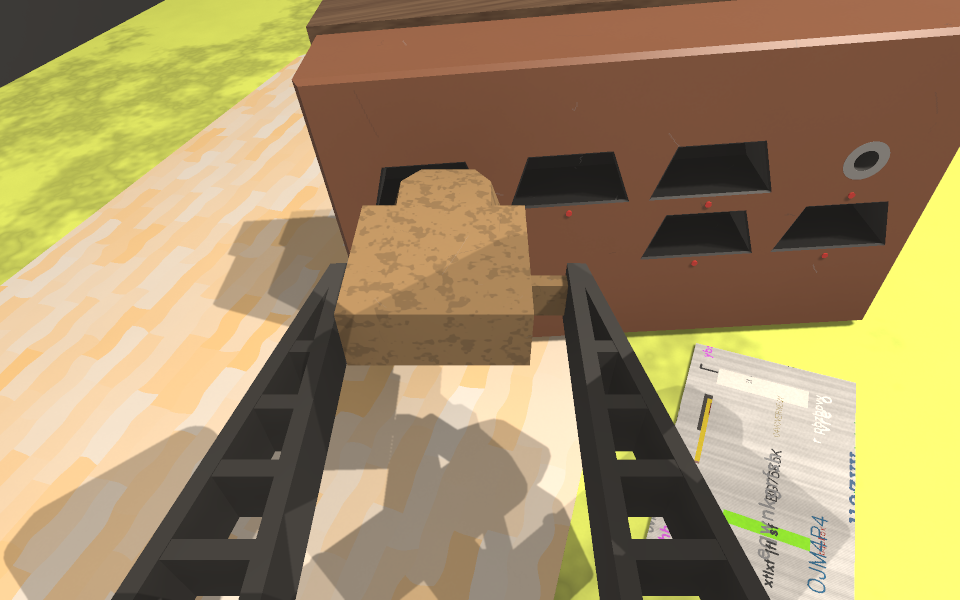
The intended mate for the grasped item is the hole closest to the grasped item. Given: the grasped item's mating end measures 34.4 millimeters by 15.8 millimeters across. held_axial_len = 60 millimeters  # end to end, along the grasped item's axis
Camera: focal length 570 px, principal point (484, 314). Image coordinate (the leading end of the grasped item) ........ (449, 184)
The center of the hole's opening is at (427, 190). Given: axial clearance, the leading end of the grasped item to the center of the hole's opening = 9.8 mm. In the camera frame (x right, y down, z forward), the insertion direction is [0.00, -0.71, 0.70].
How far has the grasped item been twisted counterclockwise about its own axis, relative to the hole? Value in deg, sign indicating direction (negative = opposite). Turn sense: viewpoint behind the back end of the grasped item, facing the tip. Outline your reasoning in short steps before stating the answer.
Across its tip, its midline runs from (411, 184) to (486, 184)
Matched to the hole, that would run from (411, 187) to (486, 182)
So it's rolled about 4° clockwise
Answer: -4
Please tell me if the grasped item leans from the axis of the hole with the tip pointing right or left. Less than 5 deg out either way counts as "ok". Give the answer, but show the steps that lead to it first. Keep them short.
Tip at (449, 184)
50 mm back along its center line: (439, 308)
If it were straight, that would be at (439, 308)
The difference has a component of 0.0 px left
At about 4.51 px/mm, that's 0.0 / 4.51 = 0.0 mm
Its back end leans asin(0.0 / 50) = 0° that way
Answer: ok
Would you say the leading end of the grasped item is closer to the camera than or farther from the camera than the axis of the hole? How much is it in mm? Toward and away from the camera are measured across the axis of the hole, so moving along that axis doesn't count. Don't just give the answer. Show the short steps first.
Tip at (449, 184), hole at (427, 190)
Gap along the axis ≈ 9.8 mm
Pushed straight in, it lands at (450, 166)
Its miss has a component of 26.6 px closer to the camera
Scale that way ≈ 2.88 px/mm
Offset = 26.6 / 2.88 = 9.2 mm
Answer: Closer, 9.2 mm
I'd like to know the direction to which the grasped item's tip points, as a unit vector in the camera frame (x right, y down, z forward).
[0.00, -0.71, 0.70]
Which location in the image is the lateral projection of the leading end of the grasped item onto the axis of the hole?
(425, 209)
